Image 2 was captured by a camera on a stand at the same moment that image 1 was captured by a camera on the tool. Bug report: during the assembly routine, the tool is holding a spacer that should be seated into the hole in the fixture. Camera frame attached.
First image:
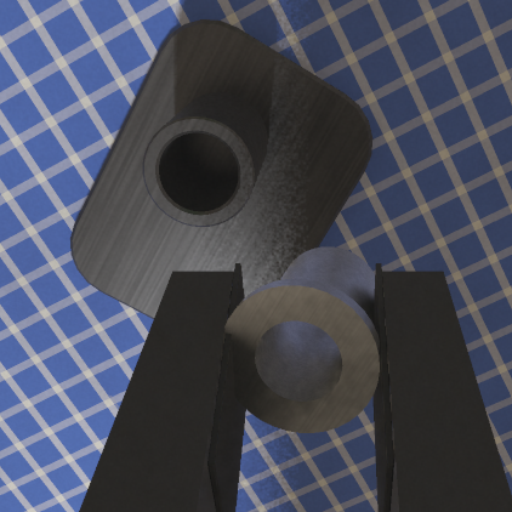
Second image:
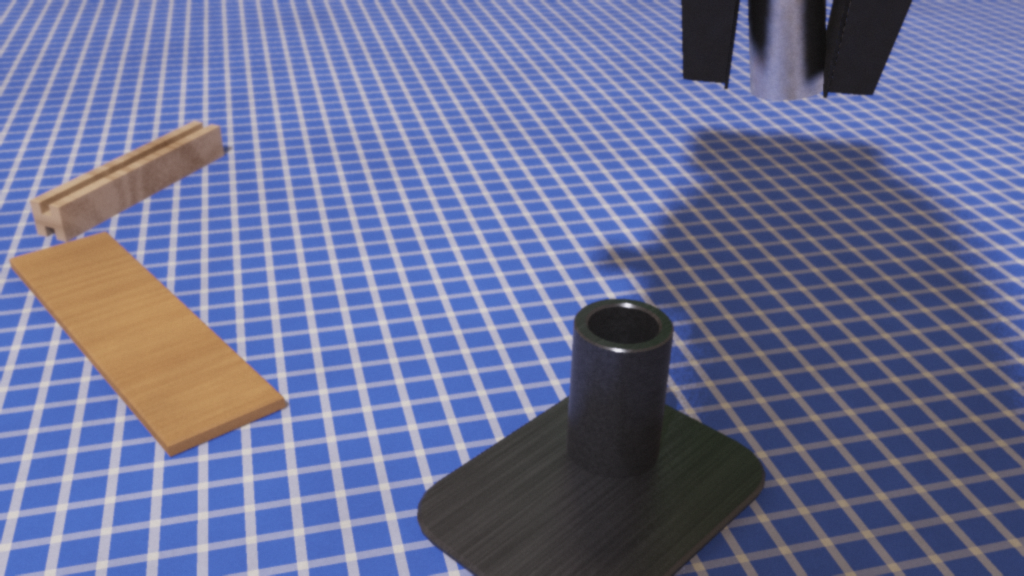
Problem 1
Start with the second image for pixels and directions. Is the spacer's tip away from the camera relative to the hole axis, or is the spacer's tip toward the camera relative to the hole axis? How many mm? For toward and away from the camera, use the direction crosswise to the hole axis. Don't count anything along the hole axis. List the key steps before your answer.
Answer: The second image: tip at (787, 88), hole at (623, 322)
The first image: tip at (330, 294), hole at (198, 173)
Let g be the gap along the axis, d the offset away from the second image's camera, and s the offset to the right in the second image
s ≈ 24.9 mm
In the second image it looks 43.2 mm out along the axis: 0.85 g + 0.53 d - 0.04 s = 43.2
In the first image it looks 2.8 mm out along the axis: 0.27 g - 0.77 d - 0.58 s = 2.8
Solving: g = 54.1 mm, d = -3.4 mm
So: Toward, 3.4 mm
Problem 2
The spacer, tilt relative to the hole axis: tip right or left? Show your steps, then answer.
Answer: Tip at (787, 88)
10 mm back along its center line: (787, 31)
If it were straight, that would be at (797, 31)
The difference has a component of 10.1 px left
At about 6.09 px/mm, that's 10.1 / 6.09 = 1.7 mm
Its back end leans asin(1.7 / 10) = 10° that way, so its tip points right
So: Right
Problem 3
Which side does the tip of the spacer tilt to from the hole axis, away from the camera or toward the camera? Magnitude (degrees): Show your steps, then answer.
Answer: Tip at (787, 88)
10 mm back along its center line: (787, 31)
If it were straight, that would be at (797, 31)
The difference has a component of 0.0 px away from the camera
At about 1.59 px/mm, that's 0.0 / 1.59 = 0.0 mm
Its back end leans asin(0.0 / 10) = 0° that way
So: 0°
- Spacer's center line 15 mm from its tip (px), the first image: (307, 343)
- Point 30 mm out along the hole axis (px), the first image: (167, 218)
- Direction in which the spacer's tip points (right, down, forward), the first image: [0.17, -0.38, 0.91]
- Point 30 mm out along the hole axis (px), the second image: (635, 191)
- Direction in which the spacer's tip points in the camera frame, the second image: [0.14, 0.87, 0.47]
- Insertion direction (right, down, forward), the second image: [-0.02, 0.86, 0.50]
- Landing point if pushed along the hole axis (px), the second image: (745, 346)
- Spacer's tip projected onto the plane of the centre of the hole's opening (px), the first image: (332, 189)
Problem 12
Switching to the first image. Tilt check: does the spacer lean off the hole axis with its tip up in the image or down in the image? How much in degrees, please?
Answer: 0°
